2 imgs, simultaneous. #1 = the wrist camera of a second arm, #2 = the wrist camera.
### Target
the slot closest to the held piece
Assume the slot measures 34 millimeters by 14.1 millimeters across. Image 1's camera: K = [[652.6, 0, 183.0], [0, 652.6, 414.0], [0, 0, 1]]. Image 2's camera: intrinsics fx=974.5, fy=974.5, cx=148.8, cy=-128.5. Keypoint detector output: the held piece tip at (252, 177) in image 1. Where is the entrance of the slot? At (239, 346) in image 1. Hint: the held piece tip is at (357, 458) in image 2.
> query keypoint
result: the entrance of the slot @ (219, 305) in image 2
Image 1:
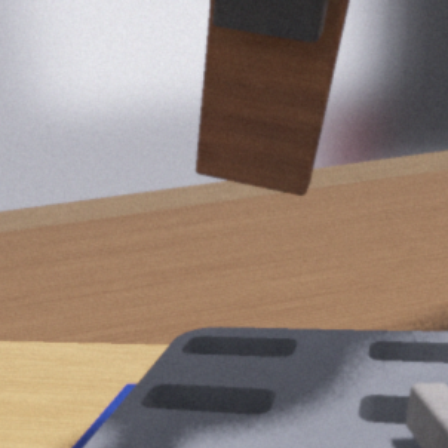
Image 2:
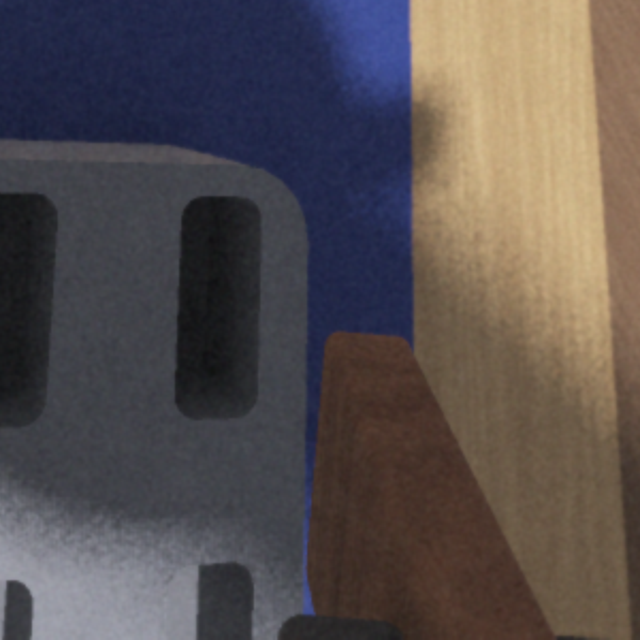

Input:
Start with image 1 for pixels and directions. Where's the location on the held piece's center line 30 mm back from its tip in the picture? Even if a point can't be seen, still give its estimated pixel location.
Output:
(271, 53)

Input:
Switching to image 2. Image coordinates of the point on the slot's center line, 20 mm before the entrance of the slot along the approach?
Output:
(265, 337)

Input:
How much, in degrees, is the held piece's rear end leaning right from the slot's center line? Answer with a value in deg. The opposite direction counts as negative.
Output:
-15

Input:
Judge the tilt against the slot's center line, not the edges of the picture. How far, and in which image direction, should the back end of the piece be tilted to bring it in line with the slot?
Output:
15° to the right

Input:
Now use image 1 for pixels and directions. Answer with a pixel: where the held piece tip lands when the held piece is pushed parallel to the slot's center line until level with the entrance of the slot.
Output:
(259, 346)

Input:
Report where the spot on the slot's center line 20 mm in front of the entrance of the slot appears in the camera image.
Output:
(235, 281)

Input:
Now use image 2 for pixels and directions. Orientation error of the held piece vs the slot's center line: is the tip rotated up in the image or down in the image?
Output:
Up

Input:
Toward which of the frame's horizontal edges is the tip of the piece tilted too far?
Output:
Toward the top edge

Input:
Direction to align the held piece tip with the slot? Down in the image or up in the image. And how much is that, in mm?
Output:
Up, 6.2 mm

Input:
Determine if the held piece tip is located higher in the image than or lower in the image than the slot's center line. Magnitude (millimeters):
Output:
Lower, 6.2 mm

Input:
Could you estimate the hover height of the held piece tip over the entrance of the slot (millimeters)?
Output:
47.9 mm

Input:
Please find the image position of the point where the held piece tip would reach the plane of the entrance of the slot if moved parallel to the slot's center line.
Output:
(220, 346)

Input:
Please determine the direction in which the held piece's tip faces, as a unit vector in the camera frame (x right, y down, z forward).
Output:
[0.01, -0.03, 1.00]

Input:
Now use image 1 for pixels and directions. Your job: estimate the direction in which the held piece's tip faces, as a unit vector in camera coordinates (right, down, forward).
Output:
[-0.07, 0.69, 0.72]

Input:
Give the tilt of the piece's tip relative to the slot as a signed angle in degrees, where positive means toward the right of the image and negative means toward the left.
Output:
-10°
